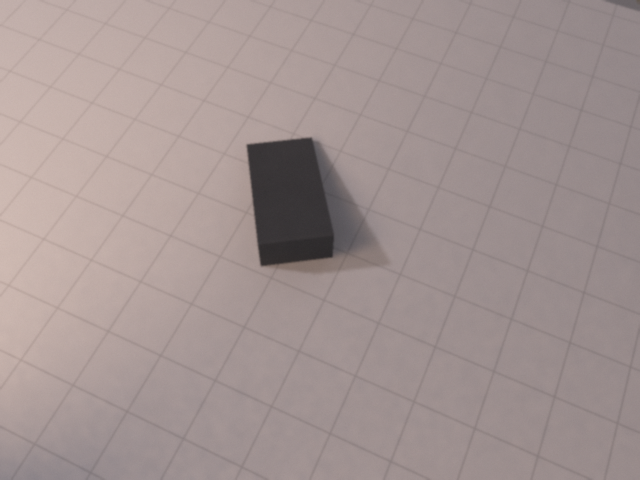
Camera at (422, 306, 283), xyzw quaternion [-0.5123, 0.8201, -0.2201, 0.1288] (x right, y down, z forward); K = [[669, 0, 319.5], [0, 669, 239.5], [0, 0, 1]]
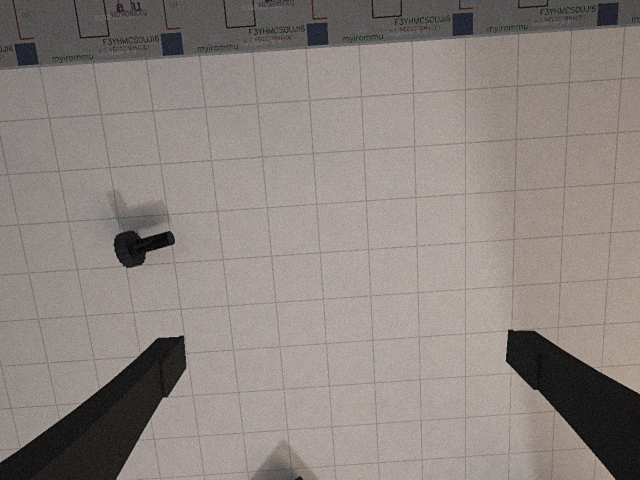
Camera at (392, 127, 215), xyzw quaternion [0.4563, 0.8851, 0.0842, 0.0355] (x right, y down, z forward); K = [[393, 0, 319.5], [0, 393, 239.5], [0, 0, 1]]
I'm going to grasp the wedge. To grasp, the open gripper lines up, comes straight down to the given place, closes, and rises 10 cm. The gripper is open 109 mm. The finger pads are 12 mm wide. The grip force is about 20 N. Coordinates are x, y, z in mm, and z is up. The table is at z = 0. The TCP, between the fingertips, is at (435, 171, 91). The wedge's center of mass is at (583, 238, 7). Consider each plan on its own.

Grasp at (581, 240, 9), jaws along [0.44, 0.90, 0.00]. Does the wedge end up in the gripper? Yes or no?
Yes

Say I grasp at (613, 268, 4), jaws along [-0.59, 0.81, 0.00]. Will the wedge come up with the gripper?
No.

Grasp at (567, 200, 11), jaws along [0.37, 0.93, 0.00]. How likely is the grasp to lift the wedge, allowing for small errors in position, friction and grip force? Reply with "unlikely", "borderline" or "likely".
unlikely

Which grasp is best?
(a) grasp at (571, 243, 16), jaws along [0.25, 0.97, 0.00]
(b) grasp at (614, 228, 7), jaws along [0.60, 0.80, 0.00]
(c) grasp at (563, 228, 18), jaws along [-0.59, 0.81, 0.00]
(a)

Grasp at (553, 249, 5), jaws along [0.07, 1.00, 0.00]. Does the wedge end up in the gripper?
No
